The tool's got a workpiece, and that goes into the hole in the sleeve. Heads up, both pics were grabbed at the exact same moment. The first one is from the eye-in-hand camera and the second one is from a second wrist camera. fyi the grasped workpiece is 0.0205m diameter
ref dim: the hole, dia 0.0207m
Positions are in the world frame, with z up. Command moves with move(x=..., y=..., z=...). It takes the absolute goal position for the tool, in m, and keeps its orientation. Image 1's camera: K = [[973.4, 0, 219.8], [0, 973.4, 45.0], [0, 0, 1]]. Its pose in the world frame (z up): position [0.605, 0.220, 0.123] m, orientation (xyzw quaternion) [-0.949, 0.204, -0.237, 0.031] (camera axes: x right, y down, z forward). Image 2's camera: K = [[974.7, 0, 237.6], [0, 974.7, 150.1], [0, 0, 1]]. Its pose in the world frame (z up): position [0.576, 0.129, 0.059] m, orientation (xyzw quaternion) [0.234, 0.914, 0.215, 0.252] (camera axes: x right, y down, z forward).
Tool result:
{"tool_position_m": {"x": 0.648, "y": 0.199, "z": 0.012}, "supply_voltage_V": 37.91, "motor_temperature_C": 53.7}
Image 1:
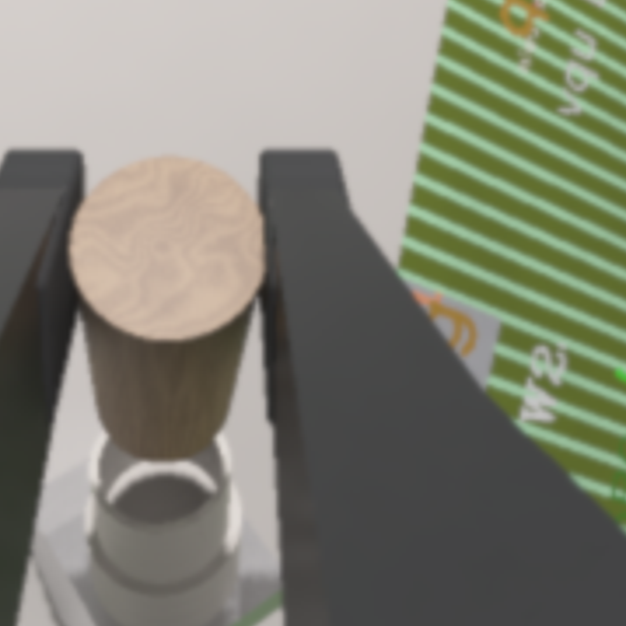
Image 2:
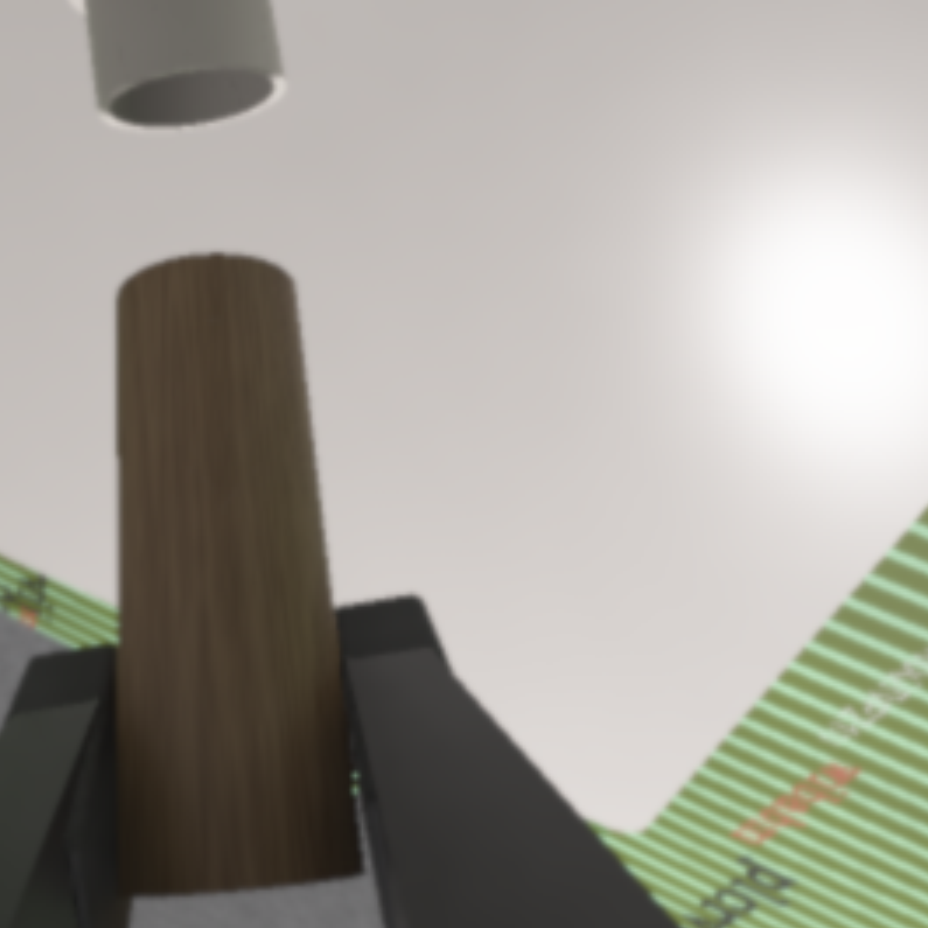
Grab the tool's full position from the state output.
{"x": 0.648, "y": 0.199, "z": 0.012}
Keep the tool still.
move(x=0.648, y=0.199, z=0.012)
